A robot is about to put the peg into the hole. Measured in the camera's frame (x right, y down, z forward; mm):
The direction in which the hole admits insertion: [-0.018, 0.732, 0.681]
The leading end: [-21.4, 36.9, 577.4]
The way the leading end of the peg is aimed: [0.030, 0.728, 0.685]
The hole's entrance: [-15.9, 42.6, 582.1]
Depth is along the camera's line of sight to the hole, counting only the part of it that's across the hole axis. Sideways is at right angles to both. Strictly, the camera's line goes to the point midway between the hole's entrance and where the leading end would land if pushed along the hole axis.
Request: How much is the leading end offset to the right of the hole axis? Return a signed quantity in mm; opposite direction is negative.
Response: -5.7
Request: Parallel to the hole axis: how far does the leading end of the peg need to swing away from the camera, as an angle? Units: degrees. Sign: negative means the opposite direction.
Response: 0
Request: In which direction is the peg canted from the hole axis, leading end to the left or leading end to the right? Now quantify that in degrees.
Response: right, 3°
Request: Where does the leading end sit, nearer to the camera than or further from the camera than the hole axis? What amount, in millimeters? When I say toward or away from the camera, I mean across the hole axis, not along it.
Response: further, 0.6 mm
